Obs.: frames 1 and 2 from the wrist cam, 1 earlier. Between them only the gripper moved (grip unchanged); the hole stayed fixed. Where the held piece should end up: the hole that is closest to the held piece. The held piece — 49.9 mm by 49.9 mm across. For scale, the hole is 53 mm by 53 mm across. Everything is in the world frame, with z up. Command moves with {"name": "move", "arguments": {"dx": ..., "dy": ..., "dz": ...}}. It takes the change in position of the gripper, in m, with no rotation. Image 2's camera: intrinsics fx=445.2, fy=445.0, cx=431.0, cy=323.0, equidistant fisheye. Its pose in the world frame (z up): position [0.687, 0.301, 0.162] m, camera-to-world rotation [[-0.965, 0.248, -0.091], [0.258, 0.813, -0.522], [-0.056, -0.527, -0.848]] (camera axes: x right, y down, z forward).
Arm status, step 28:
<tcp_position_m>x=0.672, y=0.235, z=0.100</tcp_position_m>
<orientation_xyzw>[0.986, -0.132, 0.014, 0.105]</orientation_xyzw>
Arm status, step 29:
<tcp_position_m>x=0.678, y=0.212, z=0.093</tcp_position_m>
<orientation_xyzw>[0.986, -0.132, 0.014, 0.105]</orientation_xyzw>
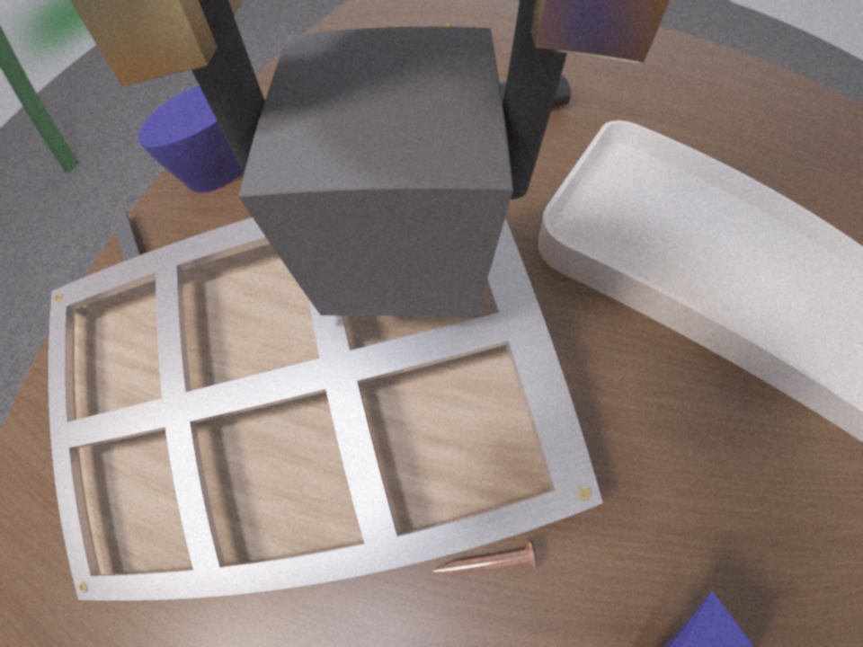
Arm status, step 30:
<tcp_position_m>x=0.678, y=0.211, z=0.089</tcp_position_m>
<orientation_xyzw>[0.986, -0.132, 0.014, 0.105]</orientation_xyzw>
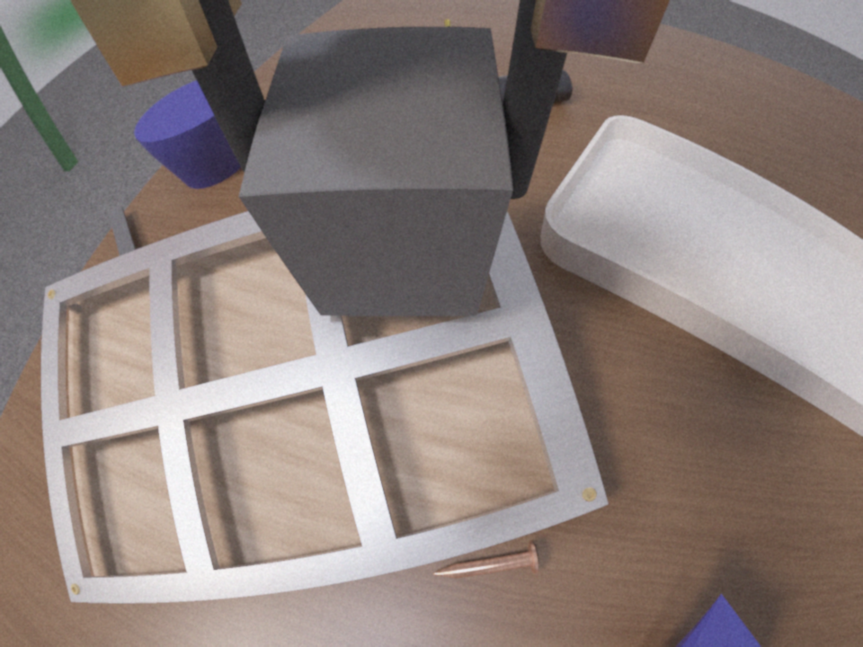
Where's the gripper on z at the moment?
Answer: 0.089 m

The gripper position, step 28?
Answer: x=0.672, y=0.235, z=0.100

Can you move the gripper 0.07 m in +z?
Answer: {"name": "move", "arguments": {"dx": 0.000, "dy": 0.000, "dz": 0.070}}
